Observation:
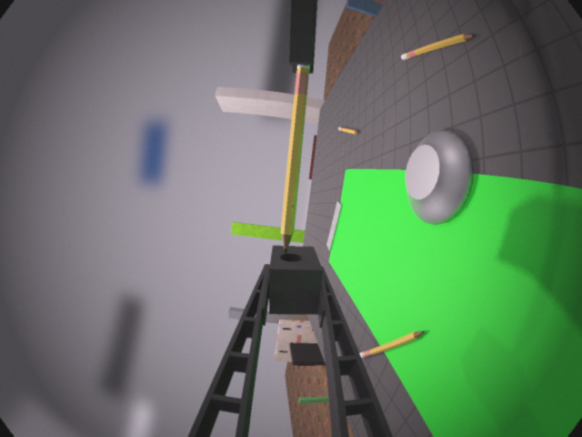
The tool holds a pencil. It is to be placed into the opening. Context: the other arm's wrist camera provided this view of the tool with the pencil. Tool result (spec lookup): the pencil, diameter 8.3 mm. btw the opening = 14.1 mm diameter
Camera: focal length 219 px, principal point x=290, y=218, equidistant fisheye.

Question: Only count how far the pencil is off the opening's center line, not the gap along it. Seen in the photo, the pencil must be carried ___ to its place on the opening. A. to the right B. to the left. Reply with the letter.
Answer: A

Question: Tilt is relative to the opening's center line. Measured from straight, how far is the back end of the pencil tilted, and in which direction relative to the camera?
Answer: 6.4°, away from the camera

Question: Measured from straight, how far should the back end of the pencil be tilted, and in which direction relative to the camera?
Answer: 6.4°, toward the camera

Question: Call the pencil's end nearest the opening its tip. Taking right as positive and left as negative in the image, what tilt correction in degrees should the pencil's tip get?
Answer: 3.0°
